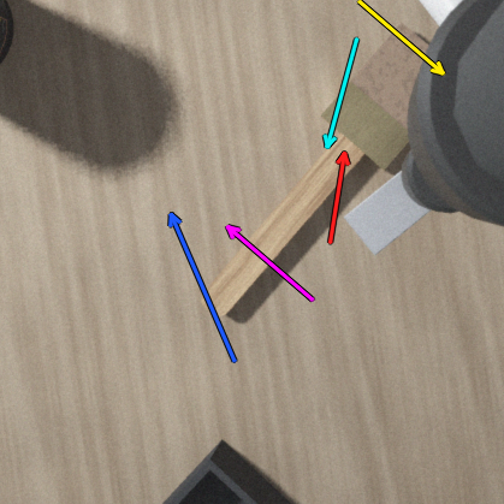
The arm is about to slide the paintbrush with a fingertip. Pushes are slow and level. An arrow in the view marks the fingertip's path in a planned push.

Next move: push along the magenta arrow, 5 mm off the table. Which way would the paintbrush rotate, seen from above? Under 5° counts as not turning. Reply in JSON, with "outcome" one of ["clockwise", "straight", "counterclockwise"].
{"outcome": "clockwise"}
